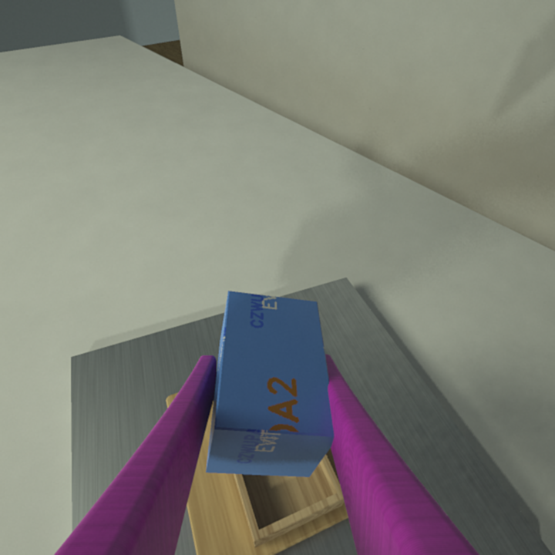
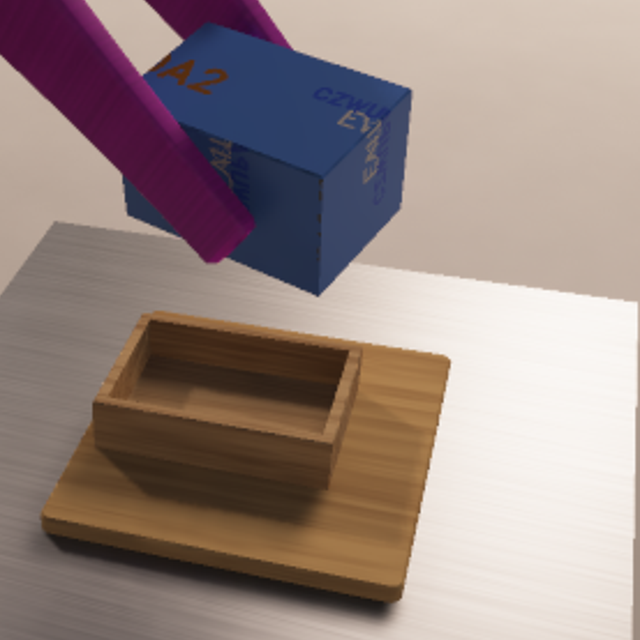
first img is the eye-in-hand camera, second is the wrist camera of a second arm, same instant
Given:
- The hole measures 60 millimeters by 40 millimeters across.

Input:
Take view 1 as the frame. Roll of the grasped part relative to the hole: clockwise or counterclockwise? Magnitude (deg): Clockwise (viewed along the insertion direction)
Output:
Clockwise, 21°
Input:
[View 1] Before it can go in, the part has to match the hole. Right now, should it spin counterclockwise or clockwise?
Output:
counterclockwise
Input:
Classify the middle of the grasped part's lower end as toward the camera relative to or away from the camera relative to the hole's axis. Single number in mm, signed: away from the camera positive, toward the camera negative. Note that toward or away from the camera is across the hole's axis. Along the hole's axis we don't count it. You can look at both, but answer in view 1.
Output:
2.5
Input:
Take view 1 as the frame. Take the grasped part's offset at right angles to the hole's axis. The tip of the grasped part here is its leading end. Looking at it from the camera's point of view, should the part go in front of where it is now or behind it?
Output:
front
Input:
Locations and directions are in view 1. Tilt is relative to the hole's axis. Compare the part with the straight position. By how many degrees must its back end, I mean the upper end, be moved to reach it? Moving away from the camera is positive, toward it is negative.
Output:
-3°
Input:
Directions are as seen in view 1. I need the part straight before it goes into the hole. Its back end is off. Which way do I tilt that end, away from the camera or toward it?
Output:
Toward the camera.
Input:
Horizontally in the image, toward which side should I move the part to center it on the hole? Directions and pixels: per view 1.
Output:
The right.
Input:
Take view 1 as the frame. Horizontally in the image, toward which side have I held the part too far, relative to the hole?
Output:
The left.
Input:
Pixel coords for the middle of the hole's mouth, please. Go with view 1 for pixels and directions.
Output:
[275, 448]
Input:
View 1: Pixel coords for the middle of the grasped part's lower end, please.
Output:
[259, 401]
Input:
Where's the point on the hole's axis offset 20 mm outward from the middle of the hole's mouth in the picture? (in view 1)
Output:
[276, 432]
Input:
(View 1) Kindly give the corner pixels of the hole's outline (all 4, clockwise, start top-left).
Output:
[221, 409], [288, 385], [337, 492], [258, 530]
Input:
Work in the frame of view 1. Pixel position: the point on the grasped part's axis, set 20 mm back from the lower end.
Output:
[267, 376]
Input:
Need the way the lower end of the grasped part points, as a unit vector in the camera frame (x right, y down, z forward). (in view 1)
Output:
[-0.20, 0.73, 0.66]
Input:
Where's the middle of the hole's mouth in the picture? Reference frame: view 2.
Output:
[231, 373]
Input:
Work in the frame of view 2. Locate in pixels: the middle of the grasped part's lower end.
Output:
[262, 213]
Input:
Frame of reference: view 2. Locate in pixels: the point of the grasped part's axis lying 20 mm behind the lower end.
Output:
[261, 148]
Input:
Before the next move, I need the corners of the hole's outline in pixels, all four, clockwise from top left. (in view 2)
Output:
[150, 319], [349, 350], [322, 434], [107, 397]
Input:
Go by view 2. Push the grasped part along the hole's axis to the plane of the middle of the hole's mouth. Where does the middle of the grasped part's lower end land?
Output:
[254, 363]
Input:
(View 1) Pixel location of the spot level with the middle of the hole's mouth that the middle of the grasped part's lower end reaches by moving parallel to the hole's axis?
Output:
[260, 442]
